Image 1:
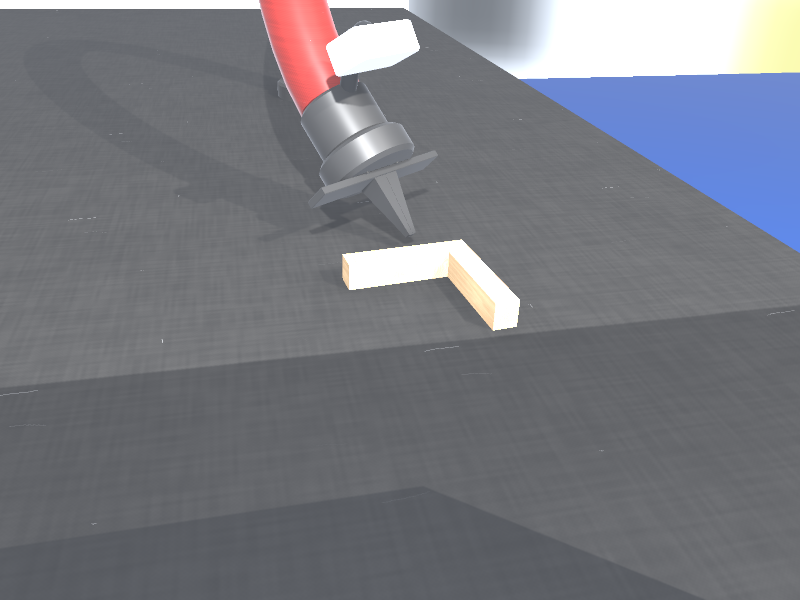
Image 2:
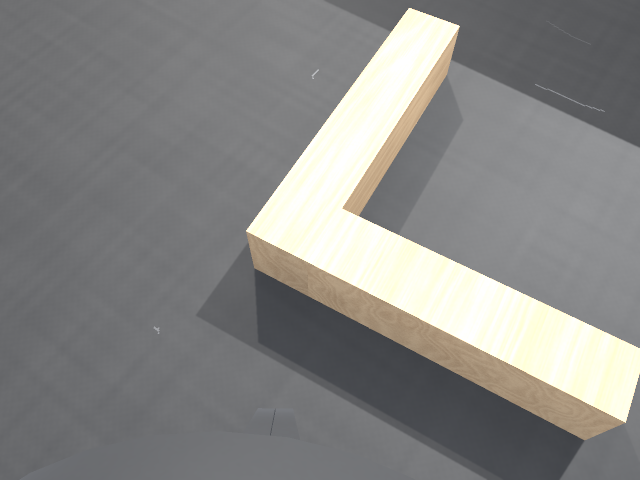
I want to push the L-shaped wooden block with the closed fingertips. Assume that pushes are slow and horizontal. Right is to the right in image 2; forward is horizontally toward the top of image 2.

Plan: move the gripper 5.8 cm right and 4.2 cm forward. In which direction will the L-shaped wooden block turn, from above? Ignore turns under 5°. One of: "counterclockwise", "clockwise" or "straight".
counterclockwise

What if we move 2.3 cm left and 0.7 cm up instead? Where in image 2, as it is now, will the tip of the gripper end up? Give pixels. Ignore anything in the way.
(166, 409)

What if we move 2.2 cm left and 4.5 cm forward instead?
(199, 243)
